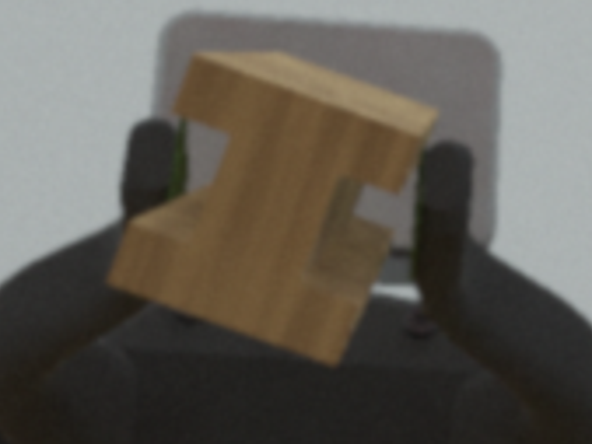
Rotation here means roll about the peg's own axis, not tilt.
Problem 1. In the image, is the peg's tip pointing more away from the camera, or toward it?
toward
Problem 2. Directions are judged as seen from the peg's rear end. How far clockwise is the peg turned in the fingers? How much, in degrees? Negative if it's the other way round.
-15.5
